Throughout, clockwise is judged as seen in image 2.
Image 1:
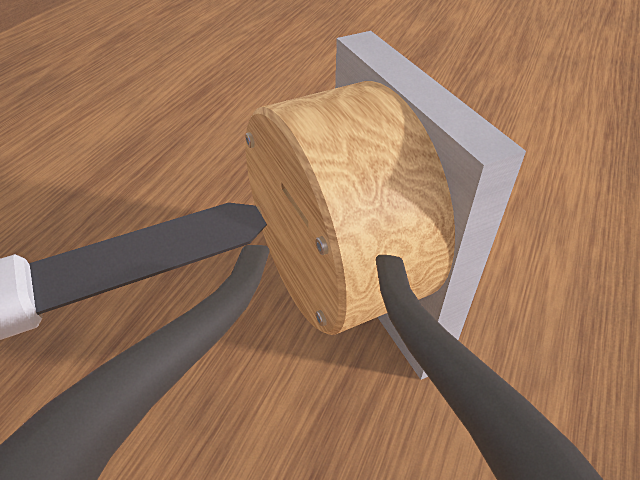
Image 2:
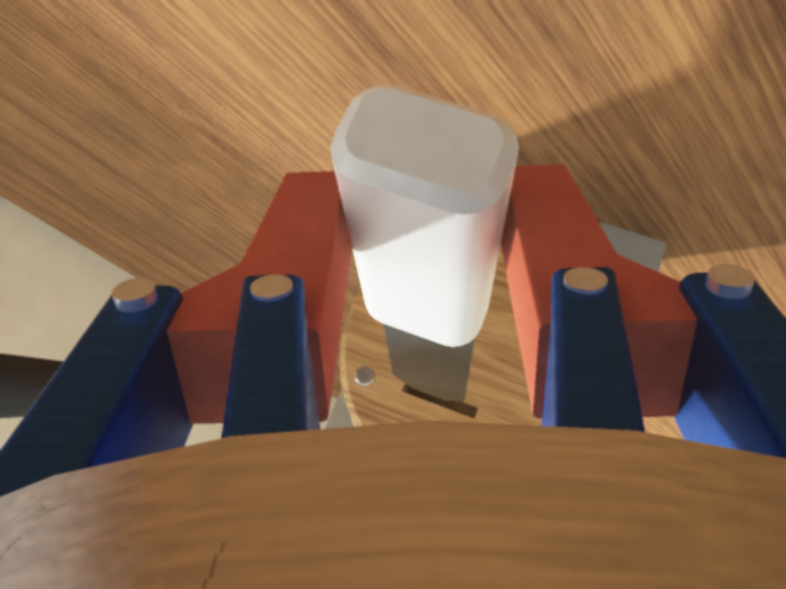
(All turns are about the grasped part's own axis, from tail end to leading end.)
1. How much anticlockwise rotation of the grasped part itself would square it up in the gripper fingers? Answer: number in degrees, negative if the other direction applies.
22
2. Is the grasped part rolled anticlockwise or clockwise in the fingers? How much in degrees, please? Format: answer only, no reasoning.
Clockwise, 22°
